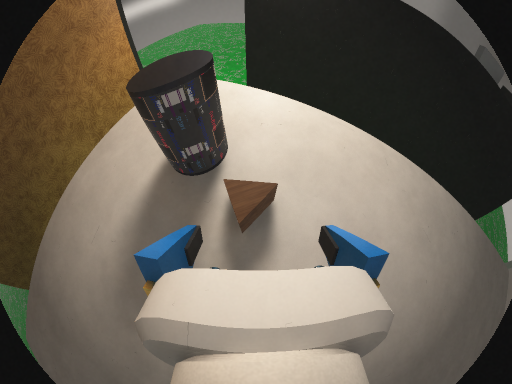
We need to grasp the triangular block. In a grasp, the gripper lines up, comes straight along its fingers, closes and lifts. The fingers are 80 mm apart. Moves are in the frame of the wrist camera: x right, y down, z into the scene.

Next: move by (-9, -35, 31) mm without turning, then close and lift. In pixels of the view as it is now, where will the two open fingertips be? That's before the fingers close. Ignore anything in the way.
(202, 183) and (297, 184)

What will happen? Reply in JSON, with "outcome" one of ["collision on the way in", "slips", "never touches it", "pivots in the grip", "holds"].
{"outcome": "holds"}

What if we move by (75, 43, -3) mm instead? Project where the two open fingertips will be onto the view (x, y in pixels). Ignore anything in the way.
(309, 290) and (390, 273)

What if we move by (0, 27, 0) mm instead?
(204, 269) and (316, 269)

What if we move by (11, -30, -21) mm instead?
(207, 189) and (350, 190)

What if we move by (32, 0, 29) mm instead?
(250, 226) and (340, 224)

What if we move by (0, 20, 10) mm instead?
(207, 255) and (313, 255)

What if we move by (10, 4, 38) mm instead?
(226, 228) and (314, 228)

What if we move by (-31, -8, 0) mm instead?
(161, 220) and (274, 224)
